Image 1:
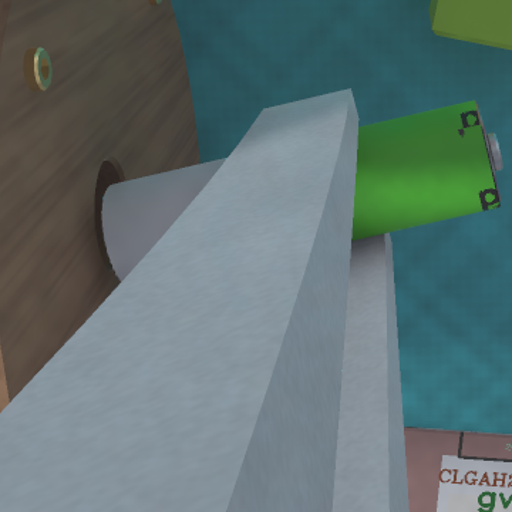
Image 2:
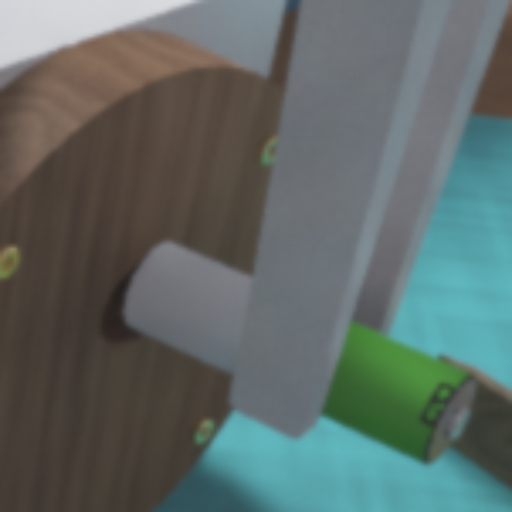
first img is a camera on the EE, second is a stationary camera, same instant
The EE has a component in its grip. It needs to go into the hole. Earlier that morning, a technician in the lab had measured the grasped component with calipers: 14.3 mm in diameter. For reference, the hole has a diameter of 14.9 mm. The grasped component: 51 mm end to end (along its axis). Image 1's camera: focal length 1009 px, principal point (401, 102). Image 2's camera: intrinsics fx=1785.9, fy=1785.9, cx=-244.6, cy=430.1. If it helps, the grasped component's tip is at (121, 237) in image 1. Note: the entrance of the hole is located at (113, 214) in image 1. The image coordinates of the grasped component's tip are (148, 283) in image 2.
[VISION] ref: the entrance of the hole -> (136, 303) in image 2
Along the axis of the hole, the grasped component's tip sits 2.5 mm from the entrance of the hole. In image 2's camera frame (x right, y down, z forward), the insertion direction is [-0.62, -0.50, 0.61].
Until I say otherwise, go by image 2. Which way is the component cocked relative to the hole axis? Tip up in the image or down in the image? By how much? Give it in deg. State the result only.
Down, 6°
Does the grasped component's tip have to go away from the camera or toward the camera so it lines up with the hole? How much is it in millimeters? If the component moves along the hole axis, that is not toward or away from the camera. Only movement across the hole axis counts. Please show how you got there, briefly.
Image 2: tip at (148, 283), hole at (136, 303)
Image 1: tip at (121, 237), hole at (113, 214)
Let g be the gap along the axis, d the offset away from image 2's camera, and s the offset downward in image 2
s ≈ -3.7 mm
In image 2 it looks -0.1 mm out along the axis: 0.87 g + 0.5 d = -0.1
In image 1 it looks 3.1 mm across the axis (down is positive): -0.96 d + 0.28 s = 3.1
Solving: g = 2.4 mm, d = -4.3 mm
=> Away, 4.3 mm
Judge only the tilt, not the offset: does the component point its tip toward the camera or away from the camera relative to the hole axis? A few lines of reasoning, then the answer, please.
If it were straight, the component would be seen about 60° from end-on
It's seen about 68° from end-on
Its back end leans 68 - 60 = 8° away from the camera, so its tip points toward the camera
=> Toward
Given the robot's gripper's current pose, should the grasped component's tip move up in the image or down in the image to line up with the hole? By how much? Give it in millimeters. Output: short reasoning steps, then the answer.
Tip at (148, 283), hole at (136, 303)
Gap along the axis ≈ 2.5 mm
Pushed straight in, it lands at (136, 276)
Its miss has a component of 23.6 px up in the image
Scale that way ≈ 6.47 px/mm
Offset = 23.6 / 6.47 = 3.6 mm
=> Down, 3.6 mm
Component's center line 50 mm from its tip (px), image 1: (489, 152)
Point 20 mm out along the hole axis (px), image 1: (257, 204)
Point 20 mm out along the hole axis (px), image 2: (234, 363)
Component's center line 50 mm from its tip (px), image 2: (452, 421)
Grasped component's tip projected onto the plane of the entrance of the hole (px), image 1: (103, 238)
